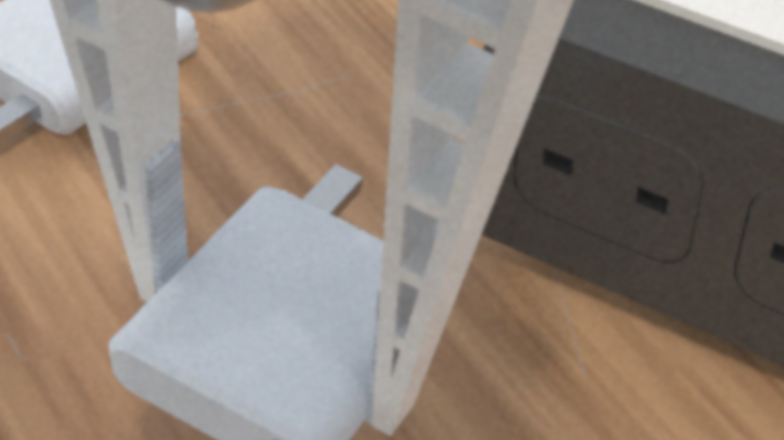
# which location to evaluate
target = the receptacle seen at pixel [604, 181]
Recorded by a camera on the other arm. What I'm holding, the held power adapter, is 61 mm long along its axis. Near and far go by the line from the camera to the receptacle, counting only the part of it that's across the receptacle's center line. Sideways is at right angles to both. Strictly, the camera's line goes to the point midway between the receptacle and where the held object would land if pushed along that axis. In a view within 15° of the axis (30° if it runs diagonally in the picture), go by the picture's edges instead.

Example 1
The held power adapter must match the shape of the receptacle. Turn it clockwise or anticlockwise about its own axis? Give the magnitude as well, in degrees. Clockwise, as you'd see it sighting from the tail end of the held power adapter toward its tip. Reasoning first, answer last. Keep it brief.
Across its tip, its midline runs from [336, 169] to [457, 229]
Matched to the receptacle, that would run from [336, 173] to [457, 225]
So it's rolled about 5° clockwise
Answer: 5° anticlockwise
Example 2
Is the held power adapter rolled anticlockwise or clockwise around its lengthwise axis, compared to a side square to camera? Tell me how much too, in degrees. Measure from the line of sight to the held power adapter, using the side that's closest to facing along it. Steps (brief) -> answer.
Across its tip, its midline runs from [336, 169] to [457, 229]
Square to the camera, that would run from [342, 153] to [450, 244]
So it's rolled about 23° anticlockwise
Answer: 23° anticlockwise
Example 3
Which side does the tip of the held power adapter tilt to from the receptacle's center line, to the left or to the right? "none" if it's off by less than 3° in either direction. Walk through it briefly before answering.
Tip at [396, 199]
50 mm back along its center line: [246, 372]
If it were straight, that would be at [243, 371]
The difference has a component of 2.4 px to the right
At about 5.68 px/mm, that's 2.4 / 5.68 = 0.4 mm
Its tail end leans asin(0.4 / 50) = 0° that way
Answer: none
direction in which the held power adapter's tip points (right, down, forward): [0.44, -0.59, 0.68]
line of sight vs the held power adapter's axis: 54°
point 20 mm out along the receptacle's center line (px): [560, 241]
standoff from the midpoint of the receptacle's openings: 27.9 mm
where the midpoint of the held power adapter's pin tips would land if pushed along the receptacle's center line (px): [466, 120]
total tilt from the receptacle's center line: 1°
